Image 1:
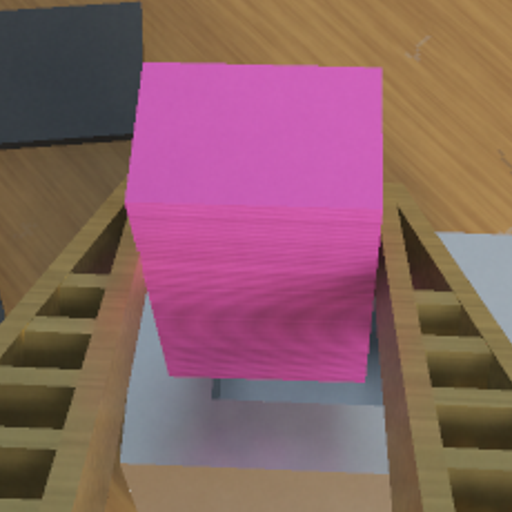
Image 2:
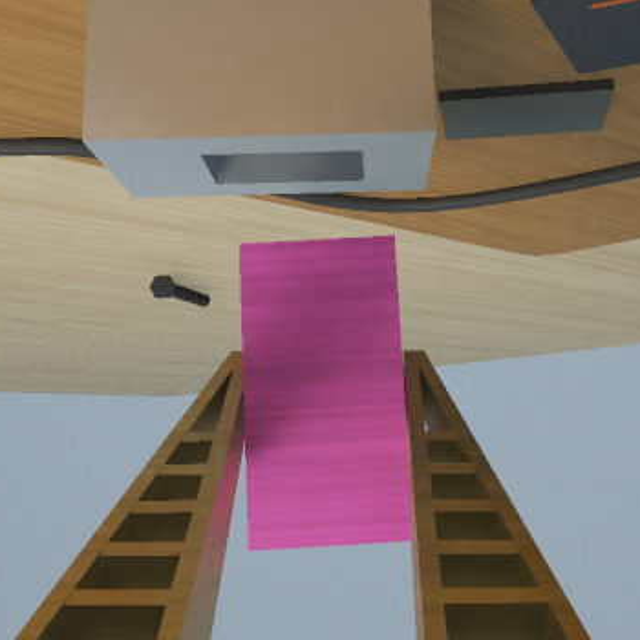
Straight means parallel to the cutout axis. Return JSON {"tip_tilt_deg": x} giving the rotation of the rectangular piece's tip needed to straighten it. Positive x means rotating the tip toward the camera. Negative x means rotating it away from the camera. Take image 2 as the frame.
{"tip_tilt_deg": -2}

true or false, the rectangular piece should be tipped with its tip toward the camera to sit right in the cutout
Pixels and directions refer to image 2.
false

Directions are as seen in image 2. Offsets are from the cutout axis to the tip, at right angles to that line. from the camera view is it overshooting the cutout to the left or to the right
to the right

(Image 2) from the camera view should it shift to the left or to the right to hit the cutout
to the left

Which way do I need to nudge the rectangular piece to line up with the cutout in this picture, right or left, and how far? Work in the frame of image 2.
Left, 4 mm

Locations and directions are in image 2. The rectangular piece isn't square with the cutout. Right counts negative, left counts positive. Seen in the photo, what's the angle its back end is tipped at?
-2°

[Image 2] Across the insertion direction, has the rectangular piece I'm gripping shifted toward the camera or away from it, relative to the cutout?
It has shifted toward the camera.
